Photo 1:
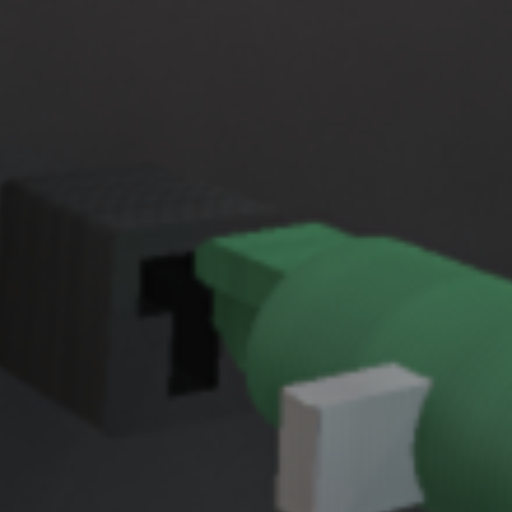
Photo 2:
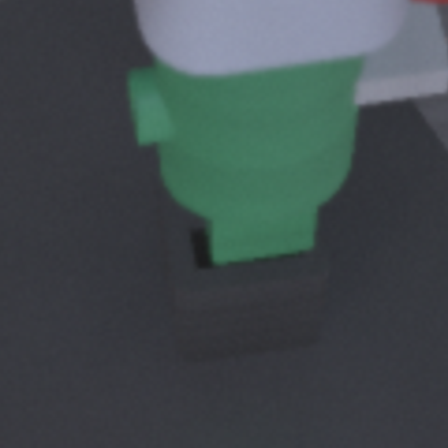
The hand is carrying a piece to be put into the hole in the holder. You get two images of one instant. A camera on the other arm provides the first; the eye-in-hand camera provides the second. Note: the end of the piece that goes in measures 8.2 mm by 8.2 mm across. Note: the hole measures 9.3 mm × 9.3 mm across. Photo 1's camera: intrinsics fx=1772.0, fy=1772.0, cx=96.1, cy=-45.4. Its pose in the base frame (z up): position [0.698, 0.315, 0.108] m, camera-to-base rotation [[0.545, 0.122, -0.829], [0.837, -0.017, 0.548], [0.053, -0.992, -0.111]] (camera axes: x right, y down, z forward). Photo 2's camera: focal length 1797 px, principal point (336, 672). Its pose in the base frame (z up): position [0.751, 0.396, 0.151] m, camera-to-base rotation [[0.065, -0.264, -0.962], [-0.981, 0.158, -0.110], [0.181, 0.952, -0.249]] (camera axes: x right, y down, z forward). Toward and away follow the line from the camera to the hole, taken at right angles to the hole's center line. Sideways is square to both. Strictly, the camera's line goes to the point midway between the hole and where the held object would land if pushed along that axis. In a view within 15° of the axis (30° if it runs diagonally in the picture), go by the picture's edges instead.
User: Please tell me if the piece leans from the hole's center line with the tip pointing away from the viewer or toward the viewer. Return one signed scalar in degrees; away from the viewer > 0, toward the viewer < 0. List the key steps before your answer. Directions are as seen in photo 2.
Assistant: If it were straight, the piece would be seen about 29° from end-on
It's seen about 29° from end-on
Its back end leans 29 - 29 = 0°
So: 0
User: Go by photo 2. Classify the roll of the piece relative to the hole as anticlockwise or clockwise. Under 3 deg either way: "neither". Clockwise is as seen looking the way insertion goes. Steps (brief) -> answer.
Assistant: Across its tip, its midline runs from (225, 236) to (280, 228)
Matched to the hole, that would run from (225, 236) to (280, 229)
So it's rolled about 1° anticlockwise
So: neither
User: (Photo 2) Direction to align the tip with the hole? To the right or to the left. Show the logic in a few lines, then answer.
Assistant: Tip at (253, 232), hole at (241, 214)
Gap along the axis ≈ 3.0 mm
Pushed straight in, it lands at (252, 250)
Its miss has a component of 12.4 px to the right
Scale that way ≈ 11.7 px/mm
Offset = 12.4 / 11.7 = 1.1 mm
So: Left
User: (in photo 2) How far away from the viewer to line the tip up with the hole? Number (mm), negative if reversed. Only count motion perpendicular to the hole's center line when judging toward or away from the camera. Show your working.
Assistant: Photo 2: tip at (253, 232), hole at (241, 214)
Photo 1: tip at (225, 281), hole at (197, 322)
Let g be the gap along the axis, d the offset away from photo 2's camera, and s the offset to the right in photo 2
s ≈ 1.1 mm
In photo 2 it looks -1.5 mm out along the axis: 0.49 g + 0.87 d - 0.01 s = -1.5
In photo 1 it looks -2.9 mm across the axis (down is positive): 0.96 d + 0.28 s = -2.9
Solving: g = 2.9 mm, d = -3.3 mm
So: 3.3
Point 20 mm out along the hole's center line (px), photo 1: (418, 432)
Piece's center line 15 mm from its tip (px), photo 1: (392, 357)
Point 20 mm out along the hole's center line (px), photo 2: (244, 78)
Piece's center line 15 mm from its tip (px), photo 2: (257, 133)
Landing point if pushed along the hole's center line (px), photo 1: (195, 268)
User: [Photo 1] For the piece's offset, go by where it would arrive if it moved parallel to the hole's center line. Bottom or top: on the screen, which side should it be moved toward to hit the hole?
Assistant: bottom
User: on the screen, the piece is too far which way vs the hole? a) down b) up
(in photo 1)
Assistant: b
